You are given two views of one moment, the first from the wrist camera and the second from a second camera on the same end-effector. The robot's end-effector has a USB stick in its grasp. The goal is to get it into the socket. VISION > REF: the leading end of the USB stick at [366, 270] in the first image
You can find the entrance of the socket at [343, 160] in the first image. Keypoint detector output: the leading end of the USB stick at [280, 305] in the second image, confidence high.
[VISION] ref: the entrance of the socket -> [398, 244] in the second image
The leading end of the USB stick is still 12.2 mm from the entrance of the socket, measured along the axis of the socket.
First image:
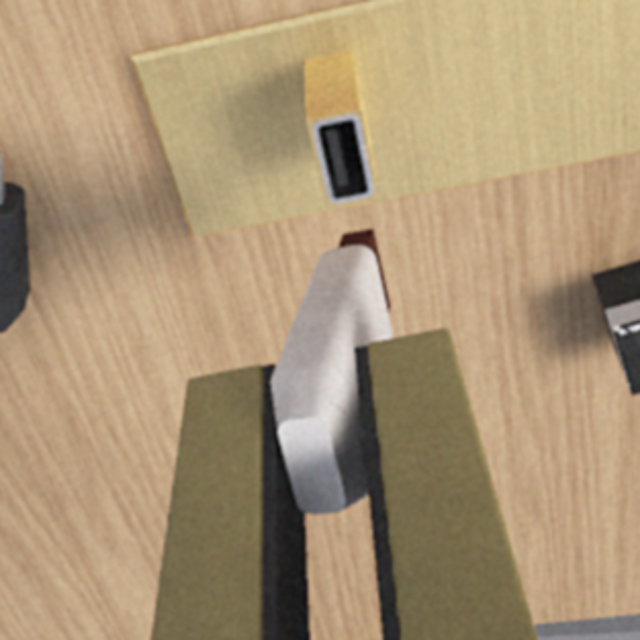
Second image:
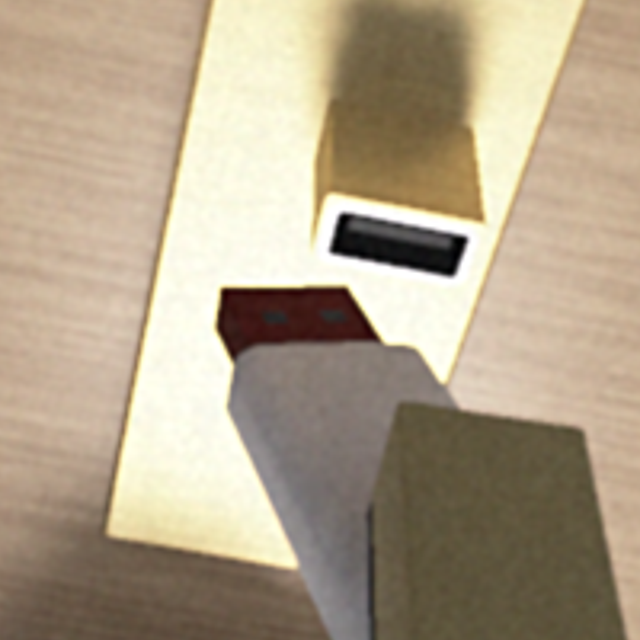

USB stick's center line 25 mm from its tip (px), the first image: [344, 349]
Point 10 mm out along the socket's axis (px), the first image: [347, 200]
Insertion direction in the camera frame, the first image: [0.04, -0.64, 0.77]
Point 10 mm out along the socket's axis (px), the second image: [401, 308]
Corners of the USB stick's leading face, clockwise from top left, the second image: [218, 283], [349, 281], [340, 325], [211, 328]
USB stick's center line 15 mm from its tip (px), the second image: [335, 401]
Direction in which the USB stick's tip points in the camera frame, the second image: [-0.28, -0.56, 0.78]
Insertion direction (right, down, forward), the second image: [0.04, -0.64, 0.77]
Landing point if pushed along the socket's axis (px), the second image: [284, 228]
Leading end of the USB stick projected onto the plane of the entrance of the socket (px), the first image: [360, 219]
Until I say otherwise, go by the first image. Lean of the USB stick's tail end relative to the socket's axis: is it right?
No
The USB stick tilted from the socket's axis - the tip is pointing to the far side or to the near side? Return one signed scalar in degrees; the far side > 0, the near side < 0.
+17.0
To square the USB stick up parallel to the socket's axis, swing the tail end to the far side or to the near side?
Far side
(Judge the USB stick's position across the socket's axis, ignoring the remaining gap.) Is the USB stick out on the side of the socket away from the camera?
Yes
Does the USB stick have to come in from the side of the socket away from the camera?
Yes
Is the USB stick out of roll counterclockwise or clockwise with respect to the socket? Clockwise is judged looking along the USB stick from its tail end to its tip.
Counterclockwise
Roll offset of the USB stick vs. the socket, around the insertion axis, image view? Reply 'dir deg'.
ccw 2.4
